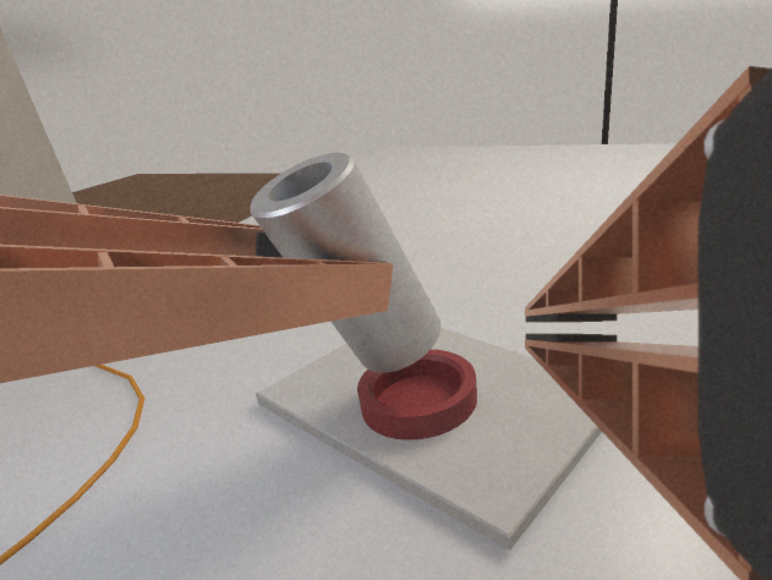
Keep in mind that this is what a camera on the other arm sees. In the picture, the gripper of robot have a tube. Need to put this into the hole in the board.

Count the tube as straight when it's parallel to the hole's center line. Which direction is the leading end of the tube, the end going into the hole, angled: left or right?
right
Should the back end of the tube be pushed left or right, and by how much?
Right, 19°
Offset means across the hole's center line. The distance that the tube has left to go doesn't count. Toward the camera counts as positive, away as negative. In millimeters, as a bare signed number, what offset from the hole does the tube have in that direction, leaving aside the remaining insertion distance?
-6
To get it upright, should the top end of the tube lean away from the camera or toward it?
away
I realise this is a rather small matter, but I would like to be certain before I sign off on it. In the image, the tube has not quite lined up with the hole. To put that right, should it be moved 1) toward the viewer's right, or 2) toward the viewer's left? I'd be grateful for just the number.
1
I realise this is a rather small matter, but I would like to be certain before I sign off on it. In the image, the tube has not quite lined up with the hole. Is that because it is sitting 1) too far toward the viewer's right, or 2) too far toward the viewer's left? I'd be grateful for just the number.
2
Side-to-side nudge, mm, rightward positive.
5 mm
